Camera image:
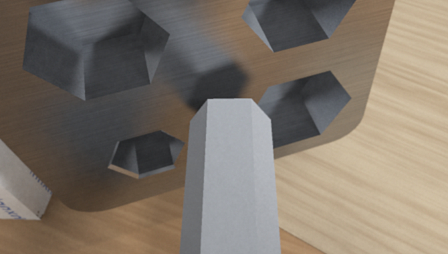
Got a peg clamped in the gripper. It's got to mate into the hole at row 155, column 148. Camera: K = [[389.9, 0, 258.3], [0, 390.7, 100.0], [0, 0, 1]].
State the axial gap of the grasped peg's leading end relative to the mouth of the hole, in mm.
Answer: 6.4 mm
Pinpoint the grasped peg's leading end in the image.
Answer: (230, 120)
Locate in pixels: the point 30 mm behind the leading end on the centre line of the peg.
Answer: (230, 216)
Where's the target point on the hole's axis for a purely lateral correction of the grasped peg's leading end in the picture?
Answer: (151, 172)
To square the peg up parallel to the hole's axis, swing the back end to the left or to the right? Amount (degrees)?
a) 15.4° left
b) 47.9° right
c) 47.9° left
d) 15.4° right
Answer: d
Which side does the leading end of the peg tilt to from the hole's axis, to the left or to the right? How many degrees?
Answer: Right, 15.4°
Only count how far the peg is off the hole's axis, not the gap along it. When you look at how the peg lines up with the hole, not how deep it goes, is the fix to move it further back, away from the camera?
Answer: Yes
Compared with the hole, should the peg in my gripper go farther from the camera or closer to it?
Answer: It should go farther from the camera.
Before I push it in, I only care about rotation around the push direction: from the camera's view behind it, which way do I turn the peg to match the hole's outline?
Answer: Counterclockwise
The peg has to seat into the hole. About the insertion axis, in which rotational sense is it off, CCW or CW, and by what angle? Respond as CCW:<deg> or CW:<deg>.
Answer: CW:3.6
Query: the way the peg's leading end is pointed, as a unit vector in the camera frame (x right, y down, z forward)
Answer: [-0.04, -0.78, 0.62]
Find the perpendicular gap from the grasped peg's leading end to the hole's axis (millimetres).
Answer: 31.7 mm
